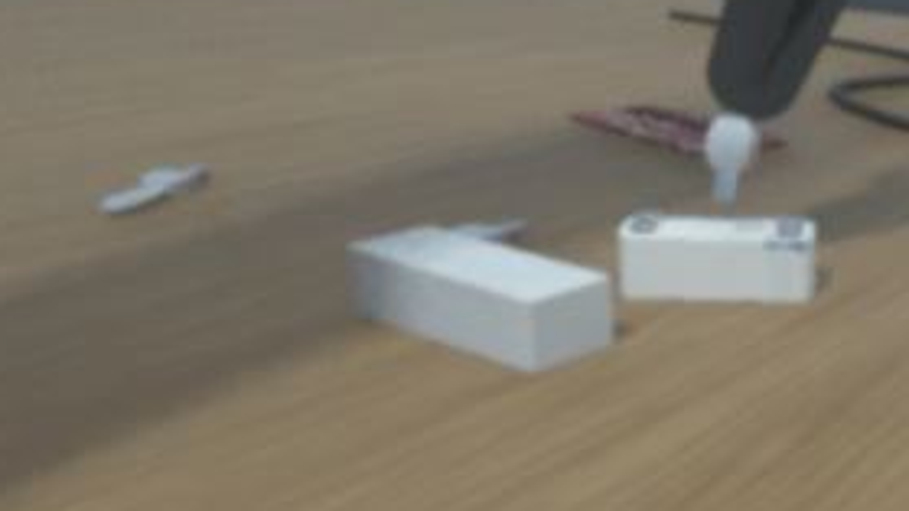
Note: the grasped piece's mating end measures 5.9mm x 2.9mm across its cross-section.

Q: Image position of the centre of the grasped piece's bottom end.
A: [724, 204]

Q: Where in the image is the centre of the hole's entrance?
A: [749, 227]

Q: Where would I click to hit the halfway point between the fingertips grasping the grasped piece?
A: [740, 110]

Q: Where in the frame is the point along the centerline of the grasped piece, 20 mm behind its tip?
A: [736, 121]

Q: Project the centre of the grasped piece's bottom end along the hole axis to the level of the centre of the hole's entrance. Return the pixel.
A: [724, 223]

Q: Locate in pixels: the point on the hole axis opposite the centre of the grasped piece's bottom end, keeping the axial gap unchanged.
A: [749, 208]

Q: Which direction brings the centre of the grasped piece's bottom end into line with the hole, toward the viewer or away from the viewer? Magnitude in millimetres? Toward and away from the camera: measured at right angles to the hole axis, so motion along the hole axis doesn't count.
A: Unclear from this view: somewhere between 11 mm toward and 1 mm away. A closer look or another angle would help.

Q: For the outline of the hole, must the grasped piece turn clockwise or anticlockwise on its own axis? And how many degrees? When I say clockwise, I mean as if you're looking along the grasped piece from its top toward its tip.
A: Can't tell exactly from this view: somewhere between 9.0 degrees clockwise and 50.0 degrees anticlockwise. A closer look or another angle would help.

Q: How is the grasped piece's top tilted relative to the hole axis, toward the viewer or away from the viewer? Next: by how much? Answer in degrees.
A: Can't tell exactly from this view: probably between 12.0 degrees away and 42.0 degrees away. A closer look or another angle would help.

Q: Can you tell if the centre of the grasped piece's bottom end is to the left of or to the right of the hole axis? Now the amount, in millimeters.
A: Left, 6 mm

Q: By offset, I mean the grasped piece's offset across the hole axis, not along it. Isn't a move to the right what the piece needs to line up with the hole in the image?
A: Yes

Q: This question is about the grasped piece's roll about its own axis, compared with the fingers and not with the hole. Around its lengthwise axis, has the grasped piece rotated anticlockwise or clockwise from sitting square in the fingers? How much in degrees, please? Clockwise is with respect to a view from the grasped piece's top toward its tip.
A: Can't tell exactly from this view: somewhere between 55.0 degrees clockwise and 4.0 degrees anticlockwise. A closer look or another angle would help.

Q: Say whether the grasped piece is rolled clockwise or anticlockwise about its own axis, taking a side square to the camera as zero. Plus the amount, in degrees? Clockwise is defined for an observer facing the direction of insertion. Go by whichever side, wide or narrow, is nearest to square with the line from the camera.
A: Unclear from this view: probably between 46.0 degrees clockwise and 13.0 degrees anticlockwise. A closer look or another angle would help.

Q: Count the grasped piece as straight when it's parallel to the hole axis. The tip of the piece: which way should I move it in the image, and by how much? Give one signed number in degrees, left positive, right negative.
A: -8.4°

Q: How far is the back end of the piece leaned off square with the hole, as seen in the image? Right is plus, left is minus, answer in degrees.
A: 8.4°
